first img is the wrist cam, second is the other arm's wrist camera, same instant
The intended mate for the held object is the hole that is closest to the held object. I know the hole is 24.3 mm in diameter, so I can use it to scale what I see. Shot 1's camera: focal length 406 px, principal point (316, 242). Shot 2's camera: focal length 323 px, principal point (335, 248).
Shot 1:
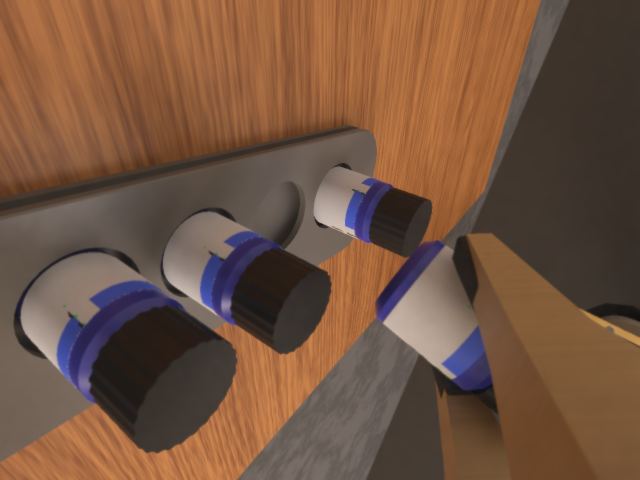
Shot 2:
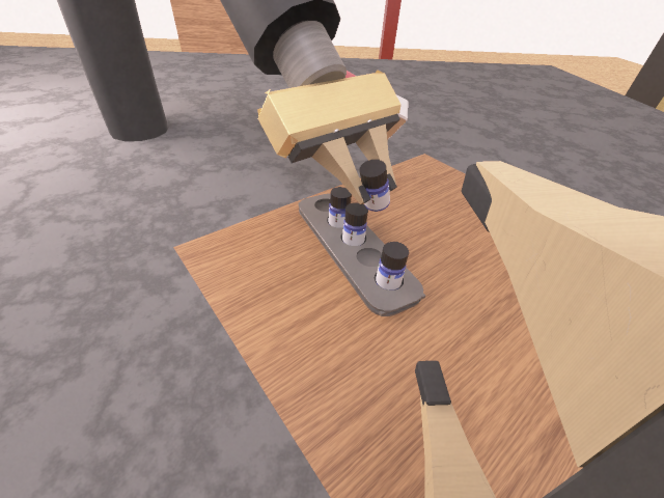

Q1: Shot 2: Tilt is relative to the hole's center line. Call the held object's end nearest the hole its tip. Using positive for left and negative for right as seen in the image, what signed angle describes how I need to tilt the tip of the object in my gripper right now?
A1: 12°

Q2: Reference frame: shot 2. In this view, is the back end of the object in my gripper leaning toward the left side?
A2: Yes

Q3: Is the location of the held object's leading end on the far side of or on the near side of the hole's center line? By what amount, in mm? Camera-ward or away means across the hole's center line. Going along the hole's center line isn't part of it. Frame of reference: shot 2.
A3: far side, 16.5 mm

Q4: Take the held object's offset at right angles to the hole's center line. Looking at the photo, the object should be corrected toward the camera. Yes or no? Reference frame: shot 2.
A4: Yes

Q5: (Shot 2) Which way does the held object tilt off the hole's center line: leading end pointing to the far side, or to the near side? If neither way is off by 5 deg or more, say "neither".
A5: far side

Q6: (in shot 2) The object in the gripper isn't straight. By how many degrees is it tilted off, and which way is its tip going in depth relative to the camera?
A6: 14°, tip away from the camera
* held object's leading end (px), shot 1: (399, 273)
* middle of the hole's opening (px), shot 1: (280, 219)
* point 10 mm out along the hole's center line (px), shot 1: (306, 231)
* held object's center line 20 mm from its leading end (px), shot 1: (479, 335)
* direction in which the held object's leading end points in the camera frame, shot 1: [-0.75, -0.61, 0.26]
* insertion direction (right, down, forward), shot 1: [-0.79, -0.37, 0.48]
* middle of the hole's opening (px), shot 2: (370, 256)
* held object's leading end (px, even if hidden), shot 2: (377, 203)
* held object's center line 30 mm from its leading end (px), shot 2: (373, 175)
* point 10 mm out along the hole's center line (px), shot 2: (371, 248)
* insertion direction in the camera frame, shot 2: [-0.05, 0.74, 0.67]
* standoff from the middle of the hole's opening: 44.9 mm
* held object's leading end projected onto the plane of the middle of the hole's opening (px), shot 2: (370, 244)
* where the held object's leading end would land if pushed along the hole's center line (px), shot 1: (248, 203)

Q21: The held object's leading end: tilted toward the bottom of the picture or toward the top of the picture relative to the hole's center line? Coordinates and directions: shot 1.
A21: up

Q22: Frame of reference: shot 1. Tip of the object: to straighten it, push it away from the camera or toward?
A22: Away

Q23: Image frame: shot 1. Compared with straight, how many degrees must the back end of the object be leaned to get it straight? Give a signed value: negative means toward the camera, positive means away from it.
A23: -13°
